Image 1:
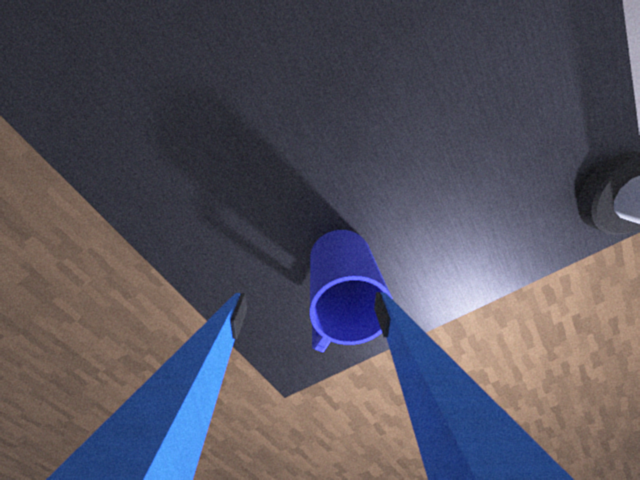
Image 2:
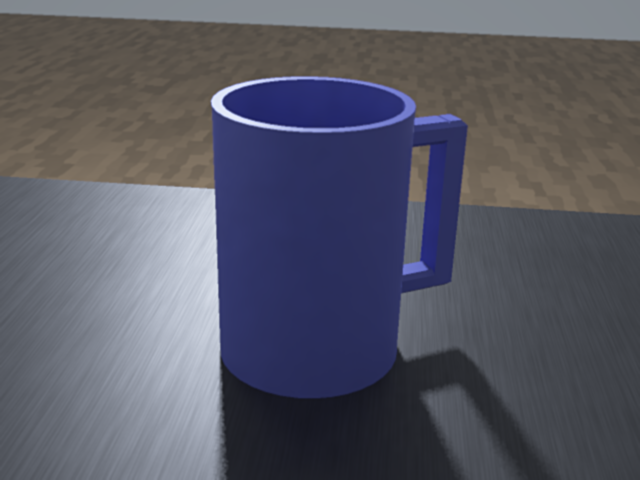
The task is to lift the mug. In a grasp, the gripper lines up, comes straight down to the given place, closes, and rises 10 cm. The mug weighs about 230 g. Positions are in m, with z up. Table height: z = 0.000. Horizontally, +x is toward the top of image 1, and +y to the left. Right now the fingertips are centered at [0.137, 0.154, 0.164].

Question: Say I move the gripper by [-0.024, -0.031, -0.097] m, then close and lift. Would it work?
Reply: No

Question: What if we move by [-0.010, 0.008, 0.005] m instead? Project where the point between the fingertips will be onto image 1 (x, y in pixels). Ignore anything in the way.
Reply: [296, 320]

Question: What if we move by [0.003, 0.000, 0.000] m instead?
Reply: [311, 296]

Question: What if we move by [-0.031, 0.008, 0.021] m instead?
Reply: [297, 369]

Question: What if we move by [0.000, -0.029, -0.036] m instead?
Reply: [352, 269]
